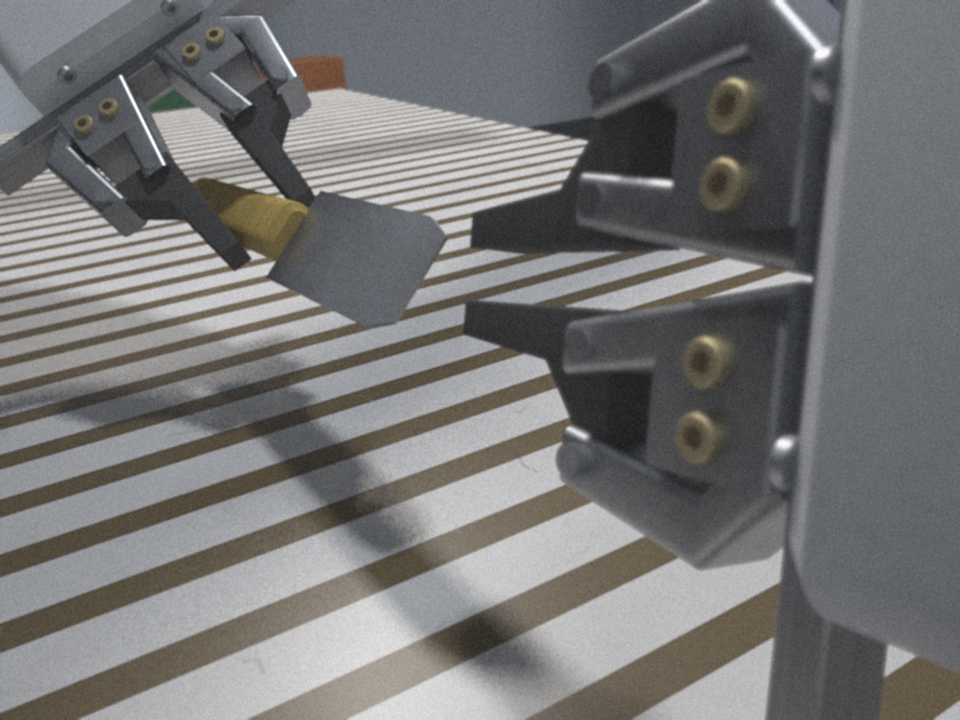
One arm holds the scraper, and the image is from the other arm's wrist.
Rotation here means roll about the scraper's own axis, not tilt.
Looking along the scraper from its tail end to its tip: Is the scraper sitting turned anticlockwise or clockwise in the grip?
clockwise
